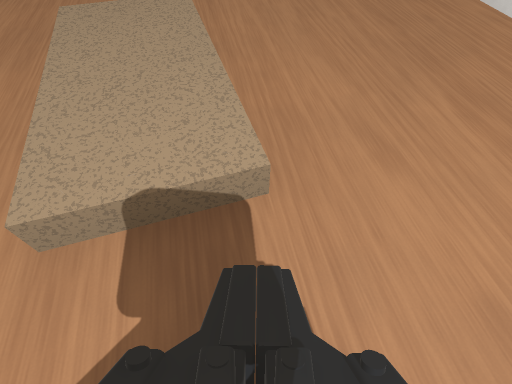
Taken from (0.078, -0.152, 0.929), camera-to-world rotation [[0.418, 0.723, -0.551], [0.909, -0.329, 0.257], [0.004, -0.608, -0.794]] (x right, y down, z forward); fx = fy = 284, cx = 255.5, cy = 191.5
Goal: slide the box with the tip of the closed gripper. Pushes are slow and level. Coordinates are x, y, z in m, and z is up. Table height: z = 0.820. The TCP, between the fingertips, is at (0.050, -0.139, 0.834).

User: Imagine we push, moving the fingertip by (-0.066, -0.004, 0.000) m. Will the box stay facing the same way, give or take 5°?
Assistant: Yes

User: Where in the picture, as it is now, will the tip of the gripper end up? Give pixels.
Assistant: (186, 163)
